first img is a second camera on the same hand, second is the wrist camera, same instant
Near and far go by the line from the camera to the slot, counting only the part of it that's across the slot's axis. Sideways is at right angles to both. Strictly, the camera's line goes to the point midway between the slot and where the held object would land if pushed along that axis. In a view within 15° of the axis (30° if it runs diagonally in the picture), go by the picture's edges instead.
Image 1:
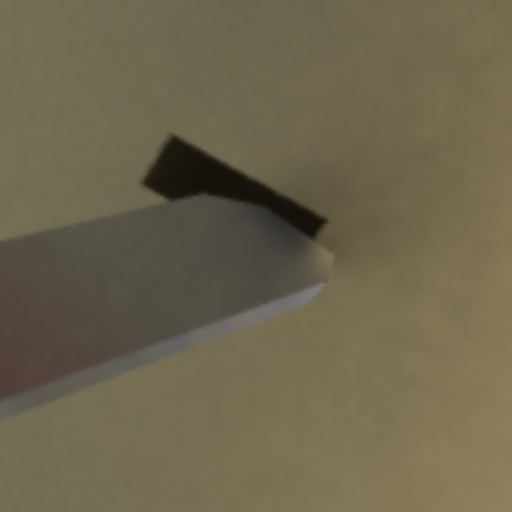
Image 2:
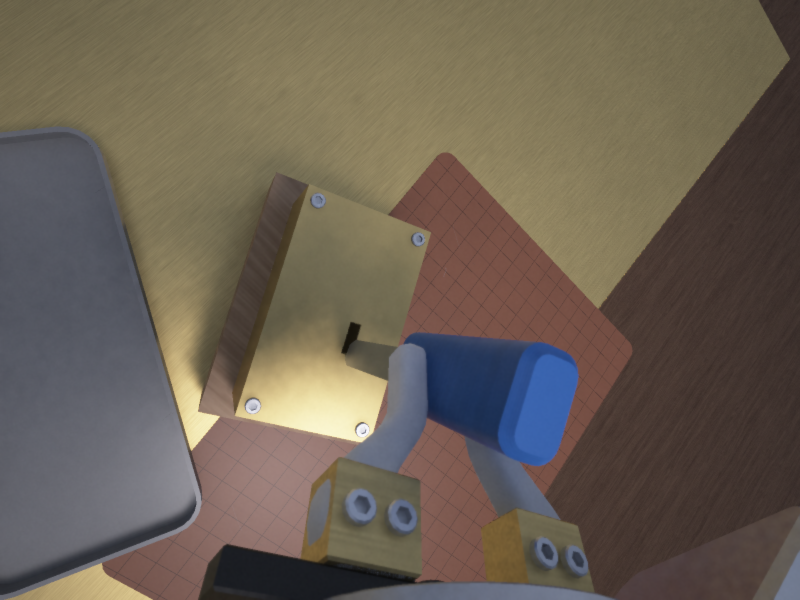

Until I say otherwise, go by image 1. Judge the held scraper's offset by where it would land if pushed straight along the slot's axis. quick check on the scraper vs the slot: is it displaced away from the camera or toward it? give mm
toward the camera, 3.7 mm

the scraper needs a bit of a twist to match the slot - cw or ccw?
ccw

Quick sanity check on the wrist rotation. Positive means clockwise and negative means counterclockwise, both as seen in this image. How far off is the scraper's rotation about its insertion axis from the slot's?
5°

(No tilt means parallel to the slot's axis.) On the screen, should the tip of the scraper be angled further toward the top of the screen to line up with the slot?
Yes

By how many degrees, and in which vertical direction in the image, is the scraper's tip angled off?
2° down

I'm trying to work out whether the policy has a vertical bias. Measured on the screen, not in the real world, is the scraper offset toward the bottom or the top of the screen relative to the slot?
Bottom

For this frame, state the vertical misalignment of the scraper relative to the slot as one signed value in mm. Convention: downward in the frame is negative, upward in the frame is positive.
-4.5 mm

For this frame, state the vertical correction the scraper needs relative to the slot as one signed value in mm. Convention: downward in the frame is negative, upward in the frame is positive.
+4.5 mm
